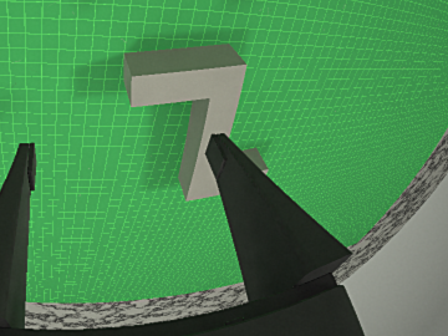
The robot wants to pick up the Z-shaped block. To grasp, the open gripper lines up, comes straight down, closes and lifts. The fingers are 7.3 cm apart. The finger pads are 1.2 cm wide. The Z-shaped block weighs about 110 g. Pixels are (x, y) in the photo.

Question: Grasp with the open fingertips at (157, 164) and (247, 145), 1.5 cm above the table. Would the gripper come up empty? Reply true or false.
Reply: false
